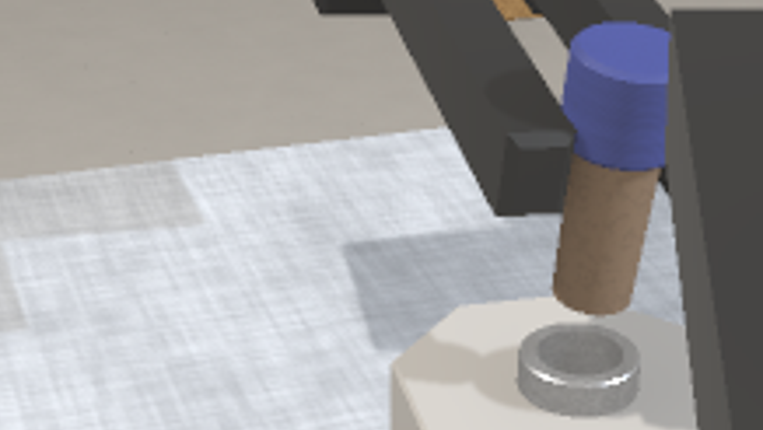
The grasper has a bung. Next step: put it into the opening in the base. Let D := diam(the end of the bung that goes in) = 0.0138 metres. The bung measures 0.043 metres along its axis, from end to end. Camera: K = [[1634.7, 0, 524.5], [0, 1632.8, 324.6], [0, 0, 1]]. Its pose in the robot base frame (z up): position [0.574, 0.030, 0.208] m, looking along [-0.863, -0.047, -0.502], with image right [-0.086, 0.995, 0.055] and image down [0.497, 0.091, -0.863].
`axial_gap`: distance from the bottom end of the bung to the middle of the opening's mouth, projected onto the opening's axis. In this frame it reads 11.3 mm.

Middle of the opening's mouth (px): (580, 352)
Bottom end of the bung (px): (591, 292)
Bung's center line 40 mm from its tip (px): (632, 68)
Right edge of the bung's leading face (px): (631, 298)
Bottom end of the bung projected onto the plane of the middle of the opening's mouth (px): (586, 352)
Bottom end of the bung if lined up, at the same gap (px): (585, 292)

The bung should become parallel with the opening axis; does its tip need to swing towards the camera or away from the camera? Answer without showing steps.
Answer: Towards

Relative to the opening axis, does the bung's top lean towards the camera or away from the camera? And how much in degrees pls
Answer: Towards, 4.2 degrees

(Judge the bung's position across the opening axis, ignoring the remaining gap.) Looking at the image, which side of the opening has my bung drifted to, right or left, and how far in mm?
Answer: Right, 1.1 mm

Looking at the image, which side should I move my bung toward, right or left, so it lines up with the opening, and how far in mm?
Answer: Left, 1.1 mm

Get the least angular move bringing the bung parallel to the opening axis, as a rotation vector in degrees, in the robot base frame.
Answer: [5, -4, 0]

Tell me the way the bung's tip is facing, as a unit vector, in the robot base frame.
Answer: [-0.07, -0.08, -0.99]

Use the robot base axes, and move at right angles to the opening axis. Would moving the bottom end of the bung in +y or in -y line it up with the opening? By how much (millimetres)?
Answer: -y, 1.1 mm

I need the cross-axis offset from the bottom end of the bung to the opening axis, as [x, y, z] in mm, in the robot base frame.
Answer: [0.1, -1.1, 0.0]
